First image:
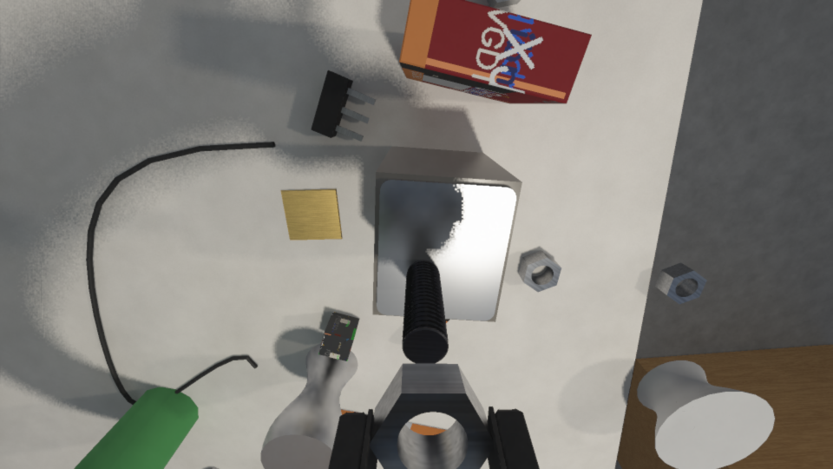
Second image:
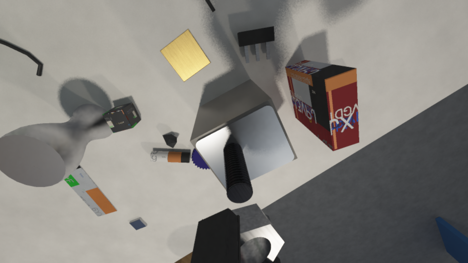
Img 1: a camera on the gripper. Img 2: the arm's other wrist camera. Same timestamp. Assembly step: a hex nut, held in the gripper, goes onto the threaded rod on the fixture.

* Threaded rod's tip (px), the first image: (425, 347)
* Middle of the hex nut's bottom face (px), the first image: (429, 407)
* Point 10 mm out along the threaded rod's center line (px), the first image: (426, 370)
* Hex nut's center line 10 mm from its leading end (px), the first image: (431, 433)
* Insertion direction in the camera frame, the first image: [0.00, -0.37, 0.93]
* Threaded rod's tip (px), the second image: (240, 194)
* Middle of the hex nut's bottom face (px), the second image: (242, 228)
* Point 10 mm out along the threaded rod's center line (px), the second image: (242, 207)
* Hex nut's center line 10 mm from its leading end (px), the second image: (250, 245)
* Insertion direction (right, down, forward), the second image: [-0.09, -0.42, 0.90]
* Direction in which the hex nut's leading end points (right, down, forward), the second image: [-0.32, -0.29, 0.90]
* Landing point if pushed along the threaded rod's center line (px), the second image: (237, 196)
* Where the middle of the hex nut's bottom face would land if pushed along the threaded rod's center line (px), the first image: (427, 353)

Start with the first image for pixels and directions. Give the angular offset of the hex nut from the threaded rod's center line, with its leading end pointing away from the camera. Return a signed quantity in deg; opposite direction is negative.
14.9

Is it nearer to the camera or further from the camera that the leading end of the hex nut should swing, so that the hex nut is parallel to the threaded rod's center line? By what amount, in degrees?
Nearer, 14.9°

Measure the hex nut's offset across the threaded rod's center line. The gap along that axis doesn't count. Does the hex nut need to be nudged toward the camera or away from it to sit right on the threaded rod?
Toward it

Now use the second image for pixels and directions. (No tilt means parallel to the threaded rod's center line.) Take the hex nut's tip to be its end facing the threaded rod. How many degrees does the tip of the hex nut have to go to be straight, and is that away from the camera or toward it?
5.1°, toward the camera
